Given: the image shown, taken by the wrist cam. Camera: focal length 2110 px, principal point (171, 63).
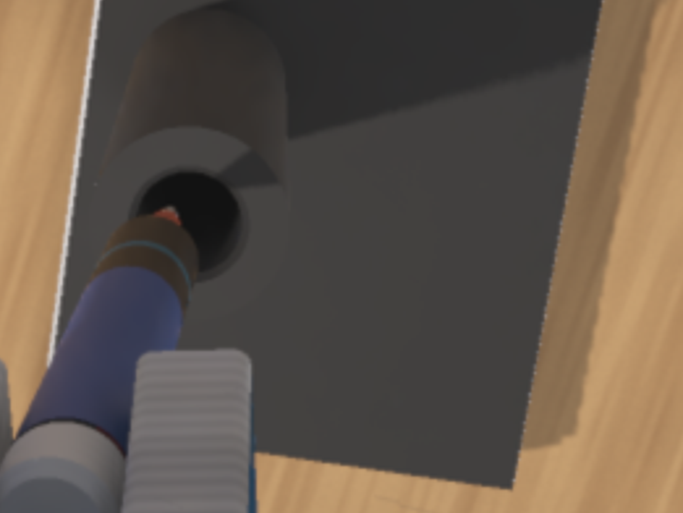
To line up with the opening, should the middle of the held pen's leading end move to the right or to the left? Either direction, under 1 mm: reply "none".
right

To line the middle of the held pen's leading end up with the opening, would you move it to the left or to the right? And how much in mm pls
2.1 mm right

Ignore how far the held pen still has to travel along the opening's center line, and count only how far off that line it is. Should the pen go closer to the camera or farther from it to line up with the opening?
Farther

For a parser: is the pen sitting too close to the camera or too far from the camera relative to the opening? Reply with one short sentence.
It is too close to the camera.

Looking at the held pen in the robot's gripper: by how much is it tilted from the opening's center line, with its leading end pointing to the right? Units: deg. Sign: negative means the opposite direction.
3

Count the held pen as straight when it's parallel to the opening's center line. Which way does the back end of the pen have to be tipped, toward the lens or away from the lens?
Away from the lens

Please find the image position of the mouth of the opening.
(188, 224)

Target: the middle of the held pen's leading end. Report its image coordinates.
(170, 211)

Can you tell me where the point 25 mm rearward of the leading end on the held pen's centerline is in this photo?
(145, 275)

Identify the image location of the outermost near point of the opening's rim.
(196, 173)

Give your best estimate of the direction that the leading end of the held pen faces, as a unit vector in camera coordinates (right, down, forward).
[0.09, -0.17, 0.98]

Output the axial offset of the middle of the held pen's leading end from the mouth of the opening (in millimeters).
5.4

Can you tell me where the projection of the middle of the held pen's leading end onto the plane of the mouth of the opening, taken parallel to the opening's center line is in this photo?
(172, 197)

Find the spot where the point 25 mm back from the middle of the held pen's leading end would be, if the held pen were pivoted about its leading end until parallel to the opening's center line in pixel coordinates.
(157, 284)
